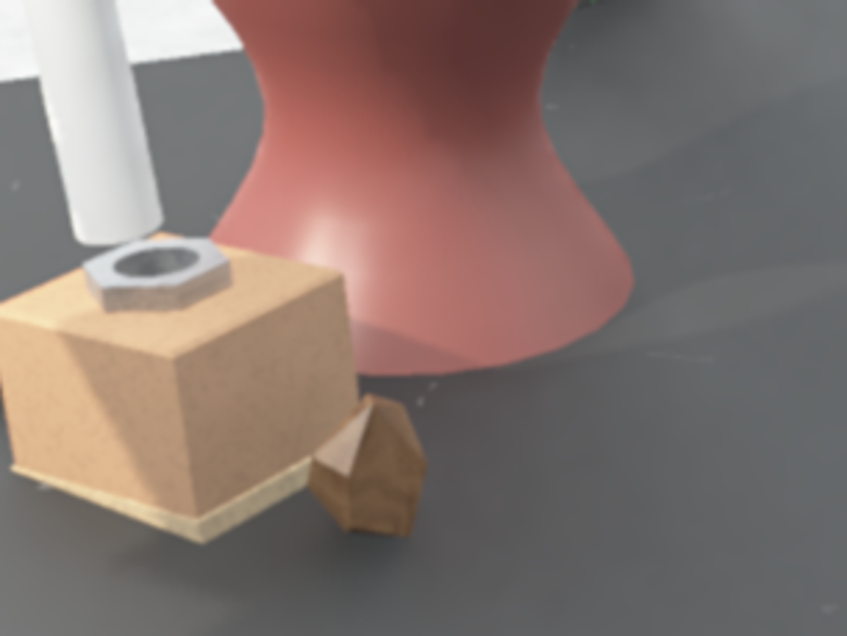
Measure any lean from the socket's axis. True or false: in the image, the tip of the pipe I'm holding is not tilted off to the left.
True

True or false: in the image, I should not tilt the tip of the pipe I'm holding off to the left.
False

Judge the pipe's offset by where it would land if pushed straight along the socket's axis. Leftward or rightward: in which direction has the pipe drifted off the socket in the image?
Leftward

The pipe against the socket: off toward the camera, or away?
toward the camera

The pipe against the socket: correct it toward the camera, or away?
away

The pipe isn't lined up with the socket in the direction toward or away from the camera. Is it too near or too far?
Too near
